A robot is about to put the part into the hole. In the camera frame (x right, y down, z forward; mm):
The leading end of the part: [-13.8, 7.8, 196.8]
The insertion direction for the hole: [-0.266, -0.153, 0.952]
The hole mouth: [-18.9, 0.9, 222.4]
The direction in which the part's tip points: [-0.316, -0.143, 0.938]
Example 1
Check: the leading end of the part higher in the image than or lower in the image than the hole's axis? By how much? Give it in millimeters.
2.7 mm lower

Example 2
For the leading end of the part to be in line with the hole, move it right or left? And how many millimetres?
2.1 mm right

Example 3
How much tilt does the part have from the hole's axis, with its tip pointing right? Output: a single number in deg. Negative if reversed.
-3

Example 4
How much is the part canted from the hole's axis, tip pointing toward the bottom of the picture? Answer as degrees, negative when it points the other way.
0
